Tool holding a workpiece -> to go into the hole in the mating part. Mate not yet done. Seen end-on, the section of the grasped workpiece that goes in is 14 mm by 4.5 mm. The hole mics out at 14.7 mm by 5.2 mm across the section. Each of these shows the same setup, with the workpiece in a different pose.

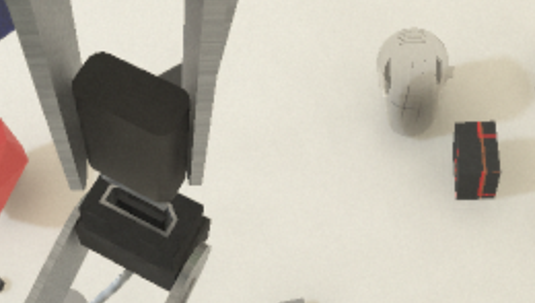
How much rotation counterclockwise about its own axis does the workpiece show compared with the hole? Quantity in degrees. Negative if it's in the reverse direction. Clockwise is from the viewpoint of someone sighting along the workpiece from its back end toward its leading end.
0

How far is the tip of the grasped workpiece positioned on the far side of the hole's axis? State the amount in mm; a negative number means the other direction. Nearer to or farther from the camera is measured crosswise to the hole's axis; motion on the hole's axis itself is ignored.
0

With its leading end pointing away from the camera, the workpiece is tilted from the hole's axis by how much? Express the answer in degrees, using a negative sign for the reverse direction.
0
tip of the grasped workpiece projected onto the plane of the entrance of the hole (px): (140, 206)
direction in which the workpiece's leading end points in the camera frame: [-0.03, 0.44, 0.90]
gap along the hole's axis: 11 mm

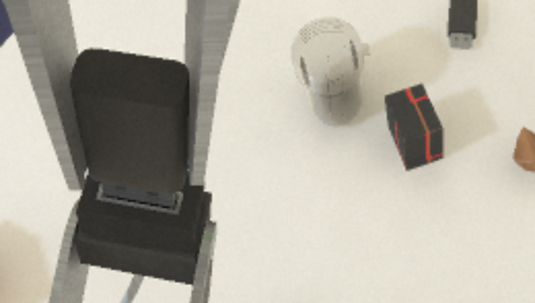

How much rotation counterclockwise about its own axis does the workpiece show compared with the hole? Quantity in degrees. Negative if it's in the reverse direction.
0

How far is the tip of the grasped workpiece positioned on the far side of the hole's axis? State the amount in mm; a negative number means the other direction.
0

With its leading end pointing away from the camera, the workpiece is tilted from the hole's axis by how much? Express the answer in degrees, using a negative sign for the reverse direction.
0
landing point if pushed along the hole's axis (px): (140, 191)
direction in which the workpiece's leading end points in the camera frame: [-0.01, 0.54, 0.84]
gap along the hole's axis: 0 mm

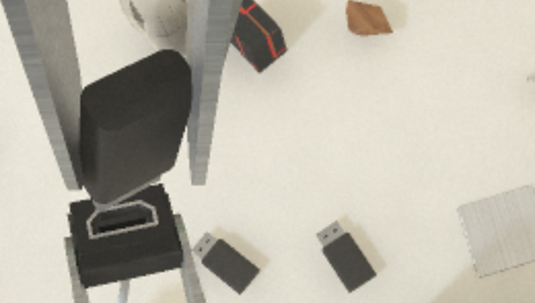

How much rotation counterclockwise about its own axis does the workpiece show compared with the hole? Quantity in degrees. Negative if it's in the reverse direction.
+20

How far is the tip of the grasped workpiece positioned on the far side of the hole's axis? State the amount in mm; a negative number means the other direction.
-5

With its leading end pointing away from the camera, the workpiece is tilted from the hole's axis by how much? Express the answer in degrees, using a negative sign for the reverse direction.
0
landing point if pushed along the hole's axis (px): (131, 235)
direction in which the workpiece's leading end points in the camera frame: [-0.15, 0.47, 0.87]
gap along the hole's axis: 29 mm
